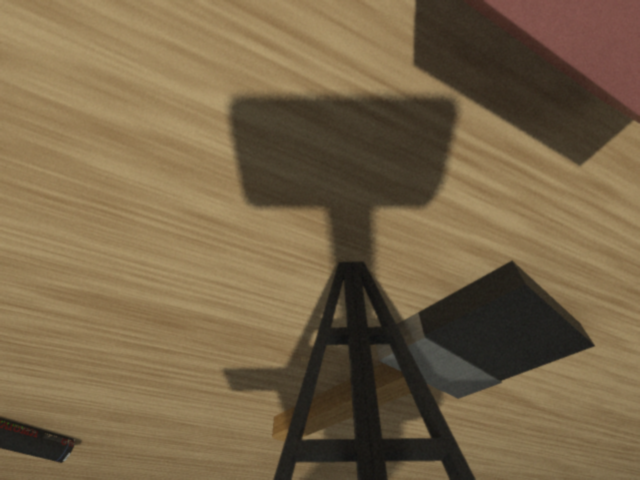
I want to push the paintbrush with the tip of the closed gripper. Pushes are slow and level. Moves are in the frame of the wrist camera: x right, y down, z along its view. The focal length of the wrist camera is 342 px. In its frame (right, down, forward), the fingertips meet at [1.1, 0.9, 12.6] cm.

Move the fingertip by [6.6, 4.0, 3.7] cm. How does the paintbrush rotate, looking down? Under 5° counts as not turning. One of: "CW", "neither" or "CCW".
CW
